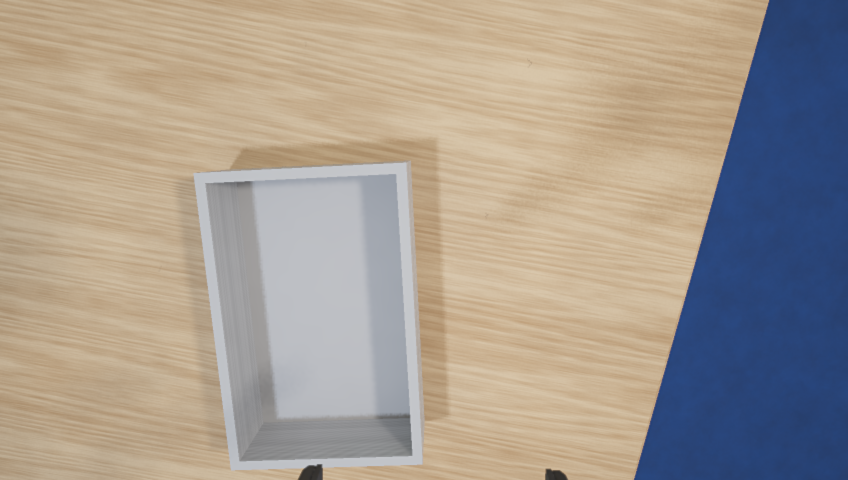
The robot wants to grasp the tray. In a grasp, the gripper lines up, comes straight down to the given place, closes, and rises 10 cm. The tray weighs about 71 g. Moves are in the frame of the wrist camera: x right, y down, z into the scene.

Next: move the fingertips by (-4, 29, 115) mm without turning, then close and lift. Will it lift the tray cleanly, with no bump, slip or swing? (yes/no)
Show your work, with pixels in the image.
Open fingertips: (368, 419) and (471, 421)
Their height above the table: 31 mm
Way in: clear.
The fingers overlap it by 3 mm from their tips.
Width at the pads: 3 mm
Once gripped, the pads press on it head-on.
Weight: about 71 g
Center of mass: (325, 308), 59 mm horizontally from the middle of where it's gripped
The pads can hold that.
Answer: yes

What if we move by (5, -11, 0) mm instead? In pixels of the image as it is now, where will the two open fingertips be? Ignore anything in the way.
(349, 418) and (571, 422)

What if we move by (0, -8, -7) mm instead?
(316, 448) and (553, 452)

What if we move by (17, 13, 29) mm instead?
(414, 473) and (587, 476)

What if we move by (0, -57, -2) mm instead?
(321, 179) and (547, 181)

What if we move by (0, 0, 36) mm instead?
(349, 411) and (512, 414)

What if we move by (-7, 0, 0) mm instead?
(287, 473) and (508, 478)
